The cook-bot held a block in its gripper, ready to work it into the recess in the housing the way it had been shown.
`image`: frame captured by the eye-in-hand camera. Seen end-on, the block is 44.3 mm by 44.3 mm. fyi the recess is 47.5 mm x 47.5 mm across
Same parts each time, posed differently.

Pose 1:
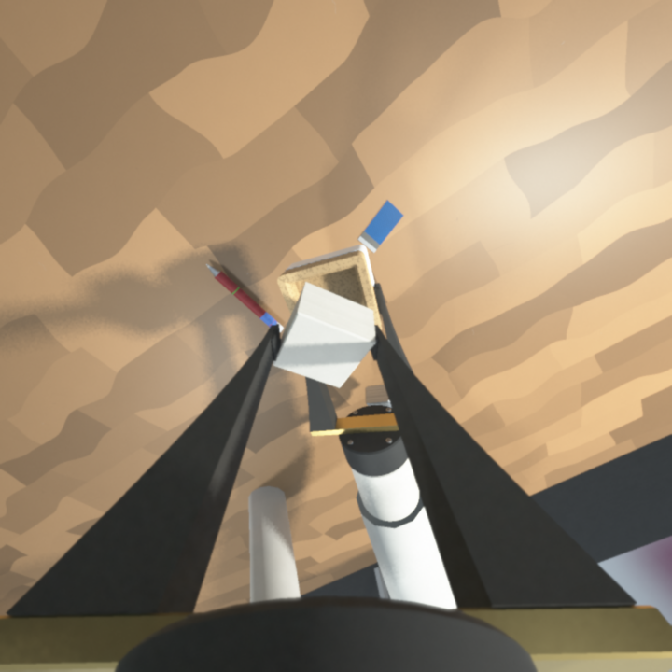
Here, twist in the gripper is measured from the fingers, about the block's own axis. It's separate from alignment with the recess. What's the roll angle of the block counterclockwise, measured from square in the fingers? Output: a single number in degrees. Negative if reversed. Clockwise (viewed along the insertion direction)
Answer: -23.6

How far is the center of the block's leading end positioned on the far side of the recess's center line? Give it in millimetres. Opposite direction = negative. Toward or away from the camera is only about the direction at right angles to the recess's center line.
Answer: 0.1

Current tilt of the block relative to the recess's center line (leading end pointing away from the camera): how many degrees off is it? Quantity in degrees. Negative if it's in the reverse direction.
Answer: -7.2
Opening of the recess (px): [330, 307]
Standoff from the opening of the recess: 20.6 mm

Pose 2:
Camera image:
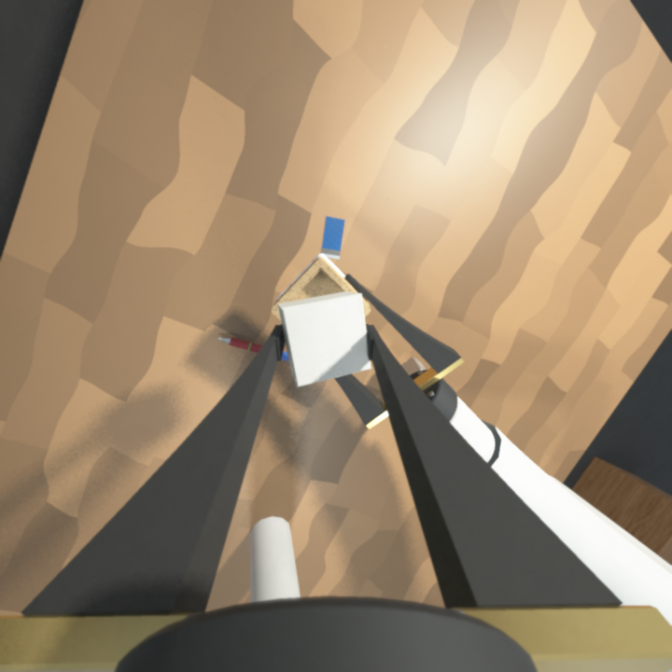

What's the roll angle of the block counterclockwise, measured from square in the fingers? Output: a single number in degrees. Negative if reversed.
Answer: 9.1

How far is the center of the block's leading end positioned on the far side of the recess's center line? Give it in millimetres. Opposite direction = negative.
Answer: -5.6

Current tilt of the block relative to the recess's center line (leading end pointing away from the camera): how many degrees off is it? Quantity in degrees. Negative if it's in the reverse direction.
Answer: 15.7
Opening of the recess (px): [321, 310]
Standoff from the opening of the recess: 52.6 mm

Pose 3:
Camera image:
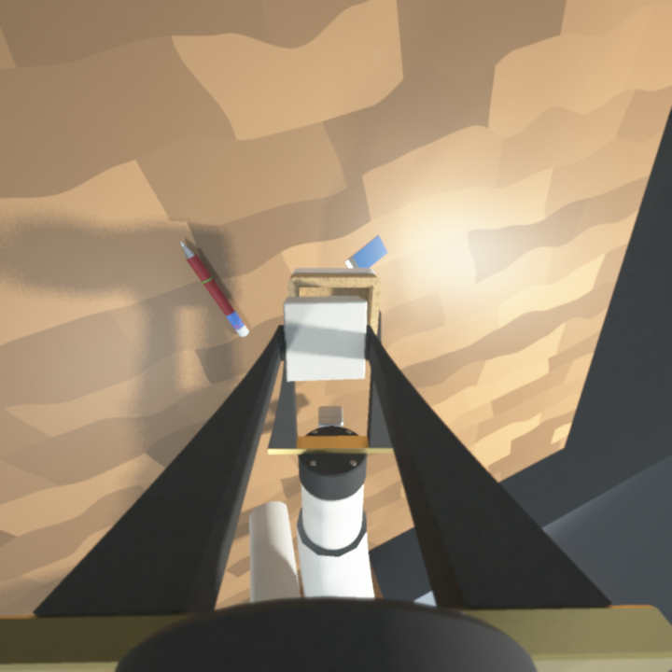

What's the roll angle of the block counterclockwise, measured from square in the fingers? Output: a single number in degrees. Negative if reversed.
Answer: 0.3

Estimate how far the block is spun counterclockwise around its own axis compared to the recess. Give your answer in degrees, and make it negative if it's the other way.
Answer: 0.0

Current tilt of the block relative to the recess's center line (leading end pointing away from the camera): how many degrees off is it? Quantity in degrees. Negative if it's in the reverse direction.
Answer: 11.6
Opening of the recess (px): [334, 321]
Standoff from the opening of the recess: 13.7 mm

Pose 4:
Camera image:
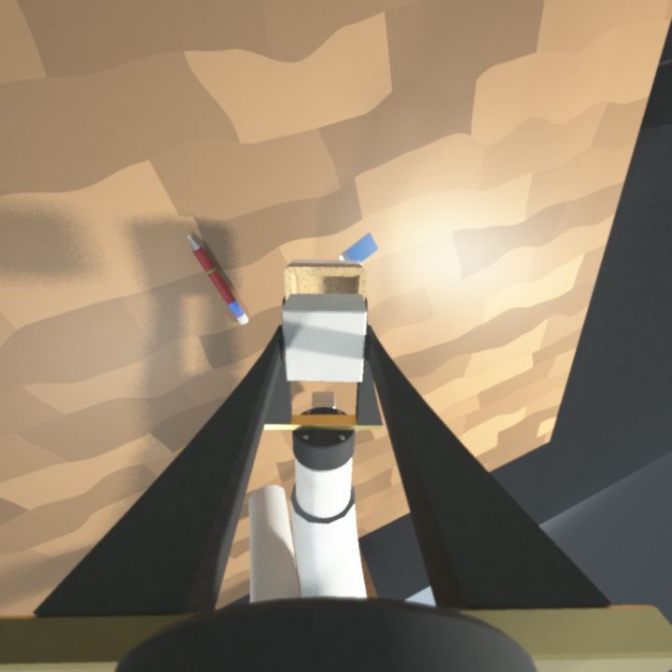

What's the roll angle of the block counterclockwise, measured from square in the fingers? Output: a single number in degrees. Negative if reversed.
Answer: 0.0

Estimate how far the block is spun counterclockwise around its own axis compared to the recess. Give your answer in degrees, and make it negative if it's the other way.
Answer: 0.8

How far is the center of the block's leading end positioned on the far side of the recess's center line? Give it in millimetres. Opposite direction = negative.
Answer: -1.3

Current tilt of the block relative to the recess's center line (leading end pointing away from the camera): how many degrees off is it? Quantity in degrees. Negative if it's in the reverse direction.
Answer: 0.0
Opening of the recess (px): [325, 306]
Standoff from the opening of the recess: 40.3 mm

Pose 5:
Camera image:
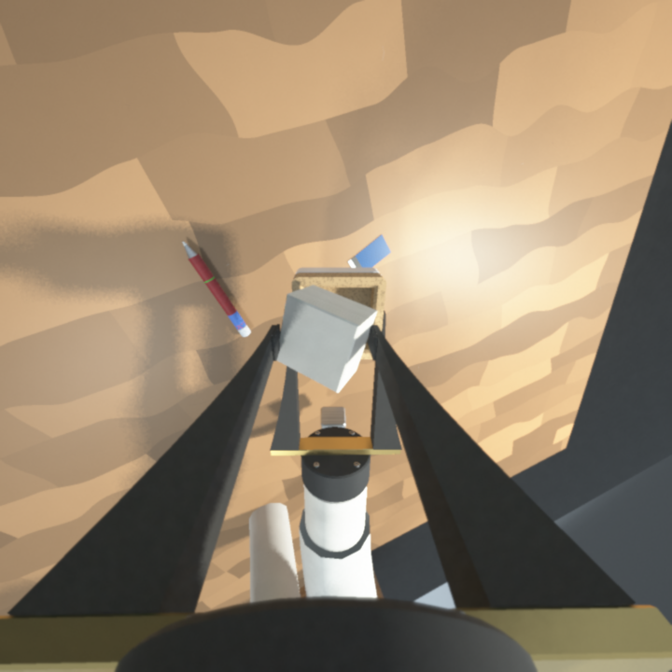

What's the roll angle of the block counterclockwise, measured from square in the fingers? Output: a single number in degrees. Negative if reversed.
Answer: -14.9

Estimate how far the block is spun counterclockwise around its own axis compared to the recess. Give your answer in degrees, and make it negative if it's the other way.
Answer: -13.8

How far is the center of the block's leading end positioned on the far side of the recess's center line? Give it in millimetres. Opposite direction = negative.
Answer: -1.0

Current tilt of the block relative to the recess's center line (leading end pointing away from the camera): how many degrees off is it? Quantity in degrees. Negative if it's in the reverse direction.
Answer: 7.8
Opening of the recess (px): [338, 321]
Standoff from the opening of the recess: 12.7 mm

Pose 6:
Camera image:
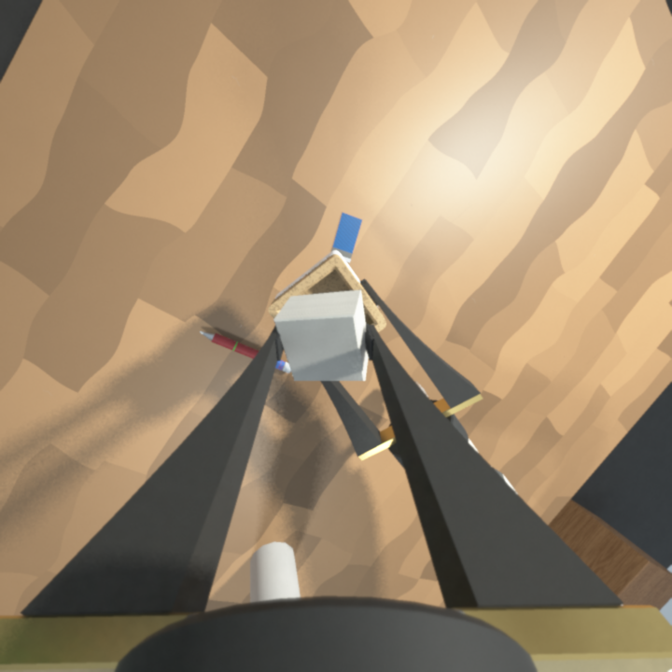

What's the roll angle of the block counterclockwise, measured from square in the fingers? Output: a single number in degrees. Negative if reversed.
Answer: 11.1

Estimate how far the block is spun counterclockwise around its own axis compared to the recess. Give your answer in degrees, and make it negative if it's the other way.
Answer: -27.2

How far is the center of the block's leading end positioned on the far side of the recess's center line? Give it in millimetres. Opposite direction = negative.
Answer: -1.3

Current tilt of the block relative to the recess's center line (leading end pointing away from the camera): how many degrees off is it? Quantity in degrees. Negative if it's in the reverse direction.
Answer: -9.2
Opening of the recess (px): [327, 317]
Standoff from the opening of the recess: 14.7 mm

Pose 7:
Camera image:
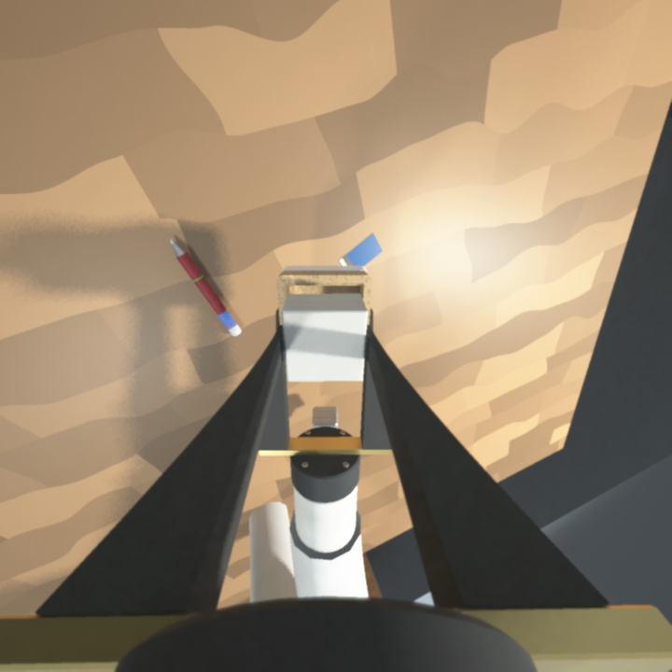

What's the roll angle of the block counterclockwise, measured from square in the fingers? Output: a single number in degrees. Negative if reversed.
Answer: 0.0

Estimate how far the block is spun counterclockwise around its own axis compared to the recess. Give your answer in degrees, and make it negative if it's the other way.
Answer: 0.0

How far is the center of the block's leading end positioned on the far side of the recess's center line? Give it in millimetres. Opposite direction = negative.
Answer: 0.0

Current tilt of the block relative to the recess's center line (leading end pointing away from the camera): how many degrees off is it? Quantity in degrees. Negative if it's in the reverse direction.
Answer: 0.0
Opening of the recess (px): [324, 320]
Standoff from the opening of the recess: 10.1 mm

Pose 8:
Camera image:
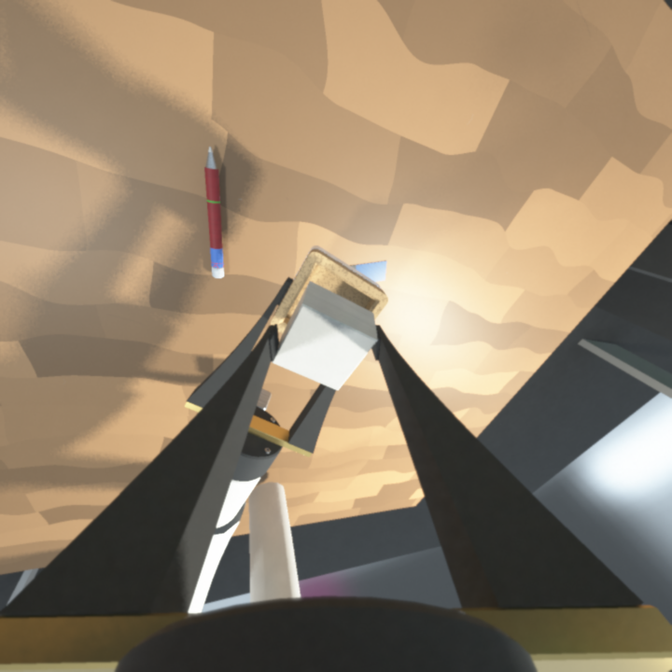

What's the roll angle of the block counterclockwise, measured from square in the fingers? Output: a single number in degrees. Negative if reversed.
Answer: -27.2

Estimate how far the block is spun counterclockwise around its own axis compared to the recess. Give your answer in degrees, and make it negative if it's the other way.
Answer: 4.0

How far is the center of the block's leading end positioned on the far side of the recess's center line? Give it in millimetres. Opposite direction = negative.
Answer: 2.2

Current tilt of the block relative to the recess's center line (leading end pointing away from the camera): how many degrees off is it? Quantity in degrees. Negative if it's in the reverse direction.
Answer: -7.9
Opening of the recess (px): [328, 312]
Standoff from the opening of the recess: 13.8 mm
